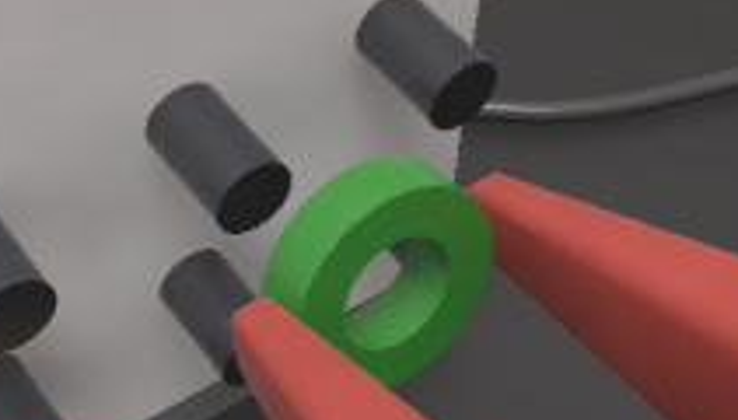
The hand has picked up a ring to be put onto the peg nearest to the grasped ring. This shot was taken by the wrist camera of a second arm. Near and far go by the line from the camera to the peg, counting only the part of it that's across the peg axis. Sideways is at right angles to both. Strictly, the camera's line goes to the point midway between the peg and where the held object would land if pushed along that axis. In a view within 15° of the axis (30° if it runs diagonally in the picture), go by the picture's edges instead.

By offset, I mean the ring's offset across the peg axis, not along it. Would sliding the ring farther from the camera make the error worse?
No
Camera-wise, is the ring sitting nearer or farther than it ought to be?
nearer
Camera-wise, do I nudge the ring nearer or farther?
farther
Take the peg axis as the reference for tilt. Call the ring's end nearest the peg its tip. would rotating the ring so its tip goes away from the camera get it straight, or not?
no
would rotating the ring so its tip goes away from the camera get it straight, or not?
no
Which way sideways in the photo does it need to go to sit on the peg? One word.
left
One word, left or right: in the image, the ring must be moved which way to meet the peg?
left
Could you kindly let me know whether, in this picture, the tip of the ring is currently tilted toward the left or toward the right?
The tip is tilted toward the left.
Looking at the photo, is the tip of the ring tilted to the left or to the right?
To the left.
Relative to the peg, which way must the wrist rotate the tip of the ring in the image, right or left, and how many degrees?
Right, 6 degrees
